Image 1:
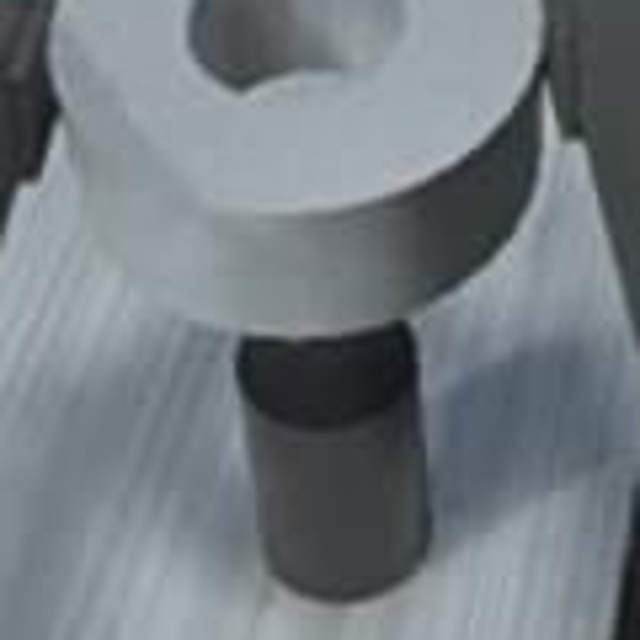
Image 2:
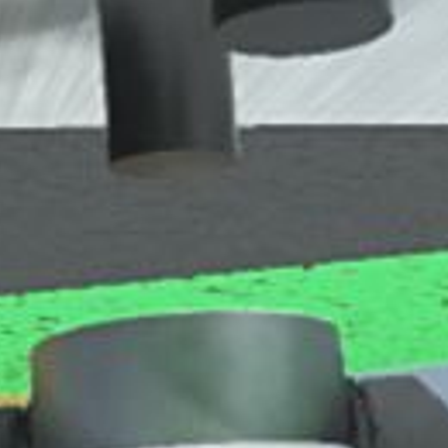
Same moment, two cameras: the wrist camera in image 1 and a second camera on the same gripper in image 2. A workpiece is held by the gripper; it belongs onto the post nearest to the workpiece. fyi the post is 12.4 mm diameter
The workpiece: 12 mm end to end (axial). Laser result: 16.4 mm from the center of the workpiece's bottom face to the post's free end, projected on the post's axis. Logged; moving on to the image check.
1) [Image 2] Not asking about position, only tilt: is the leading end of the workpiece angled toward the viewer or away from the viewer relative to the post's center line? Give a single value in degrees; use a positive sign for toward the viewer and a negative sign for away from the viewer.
-5

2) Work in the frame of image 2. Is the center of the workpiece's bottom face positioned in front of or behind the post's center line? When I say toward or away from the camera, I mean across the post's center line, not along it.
Behind

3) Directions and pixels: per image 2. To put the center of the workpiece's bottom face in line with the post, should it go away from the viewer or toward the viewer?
Toward
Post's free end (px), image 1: [326, 357]
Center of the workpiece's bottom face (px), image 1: [309, 148]
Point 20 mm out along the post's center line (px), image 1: [303, 139]
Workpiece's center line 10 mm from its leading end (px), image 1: [298, 40]
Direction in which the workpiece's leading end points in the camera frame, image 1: [0.04, 0.74, 0.68]
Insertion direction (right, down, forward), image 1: [0.05, 0.80, 0.60]
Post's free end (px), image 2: [174, 165]
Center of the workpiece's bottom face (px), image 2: [186, 341]
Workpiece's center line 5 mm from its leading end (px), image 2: [189, 393]
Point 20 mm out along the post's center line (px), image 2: [189, 376]
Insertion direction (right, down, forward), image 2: [-0.08, -0.99, 0.09]
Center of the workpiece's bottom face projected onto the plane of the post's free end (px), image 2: [173, 171]
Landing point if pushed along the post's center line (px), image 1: [328, 324]
